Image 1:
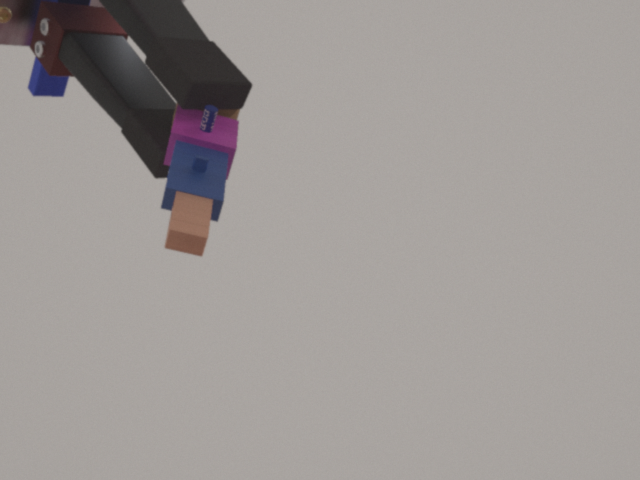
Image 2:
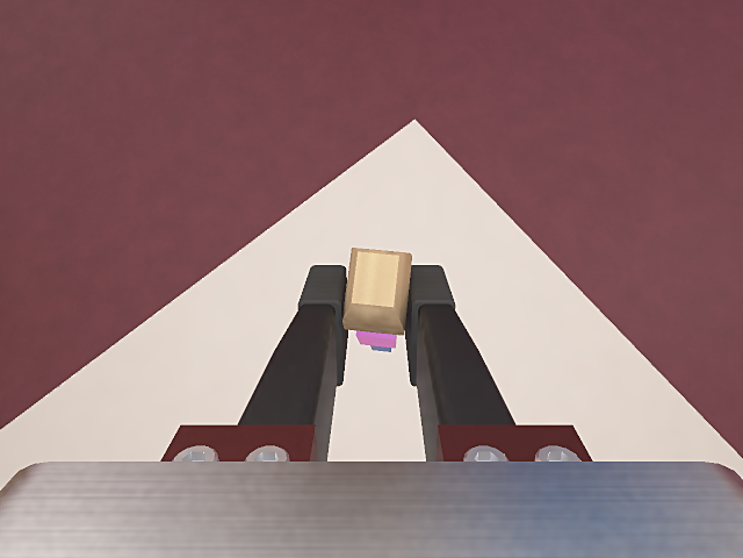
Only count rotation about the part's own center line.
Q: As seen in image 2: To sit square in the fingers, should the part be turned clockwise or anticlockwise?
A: Anticlockwise

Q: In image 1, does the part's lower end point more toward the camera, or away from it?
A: Toward

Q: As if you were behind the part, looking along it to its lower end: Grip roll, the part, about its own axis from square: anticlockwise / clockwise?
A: Clockwise

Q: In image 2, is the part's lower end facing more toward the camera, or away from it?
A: Away
